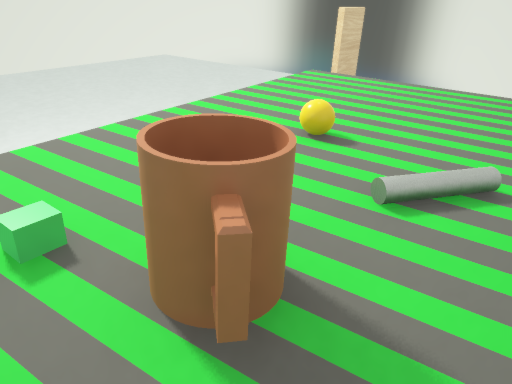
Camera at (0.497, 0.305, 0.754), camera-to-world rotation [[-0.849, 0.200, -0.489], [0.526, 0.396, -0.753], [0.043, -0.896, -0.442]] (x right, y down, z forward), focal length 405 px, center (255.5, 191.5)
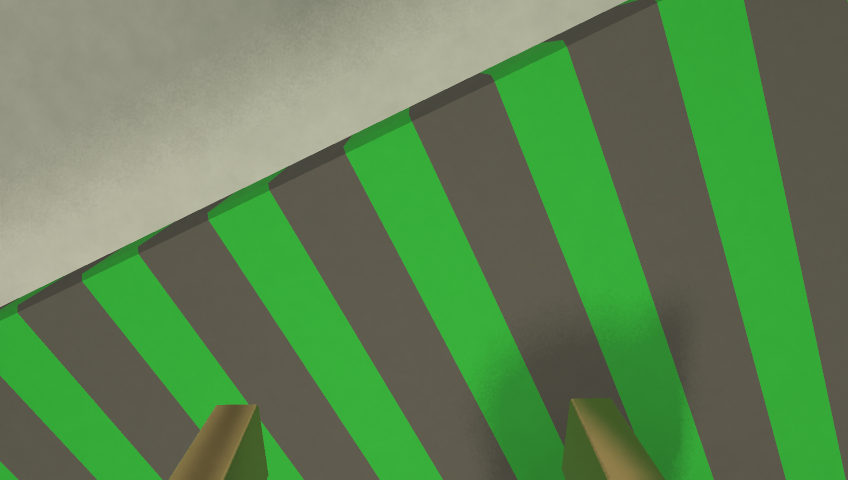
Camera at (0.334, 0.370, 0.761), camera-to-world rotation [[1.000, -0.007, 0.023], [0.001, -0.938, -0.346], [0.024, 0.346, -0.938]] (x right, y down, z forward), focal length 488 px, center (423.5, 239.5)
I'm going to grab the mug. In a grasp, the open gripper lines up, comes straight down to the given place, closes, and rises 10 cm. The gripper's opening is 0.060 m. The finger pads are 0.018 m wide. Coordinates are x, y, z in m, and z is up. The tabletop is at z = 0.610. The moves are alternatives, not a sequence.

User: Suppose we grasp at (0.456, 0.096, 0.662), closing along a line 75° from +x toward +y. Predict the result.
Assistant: The fingers miss it, and close on air.

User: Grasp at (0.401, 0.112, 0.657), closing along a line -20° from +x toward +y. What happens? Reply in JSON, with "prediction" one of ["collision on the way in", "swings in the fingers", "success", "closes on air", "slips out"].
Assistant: {"prediction": "slips out"}

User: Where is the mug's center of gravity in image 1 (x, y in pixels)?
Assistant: (218, 229)

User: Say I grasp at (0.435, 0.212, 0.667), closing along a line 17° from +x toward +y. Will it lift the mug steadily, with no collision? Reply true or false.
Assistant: false

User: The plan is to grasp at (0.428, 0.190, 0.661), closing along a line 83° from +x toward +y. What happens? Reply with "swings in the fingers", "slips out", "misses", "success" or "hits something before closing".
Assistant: success

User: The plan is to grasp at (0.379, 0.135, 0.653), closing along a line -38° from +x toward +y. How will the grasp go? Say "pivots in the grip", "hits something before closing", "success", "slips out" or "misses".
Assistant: hits something before closing
